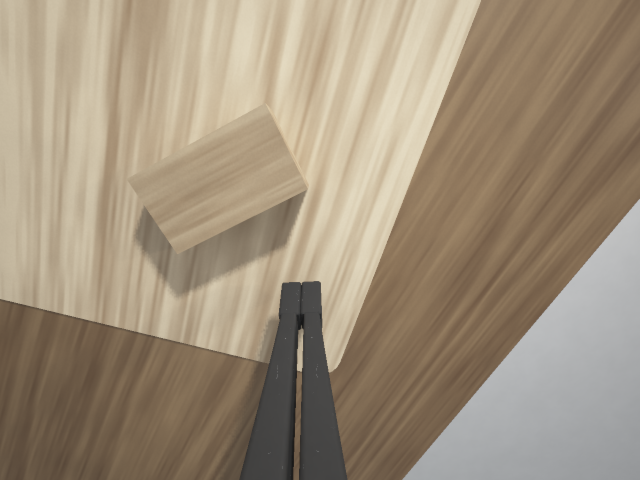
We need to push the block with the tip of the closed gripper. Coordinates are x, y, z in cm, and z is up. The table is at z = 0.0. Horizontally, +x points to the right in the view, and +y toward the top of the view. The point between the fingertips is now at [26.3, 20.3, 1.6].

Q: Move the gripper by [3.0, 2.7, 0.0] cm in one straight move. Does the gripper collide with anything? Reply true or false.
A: false

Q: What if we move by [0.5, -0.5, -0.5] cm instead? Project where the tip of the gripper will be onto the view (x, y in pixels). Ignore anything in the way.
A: [312, 294]

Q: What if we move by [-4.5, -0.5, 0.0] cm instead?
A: [215, 299]

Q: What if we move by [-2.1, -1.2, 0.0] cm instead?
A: [262, 311]
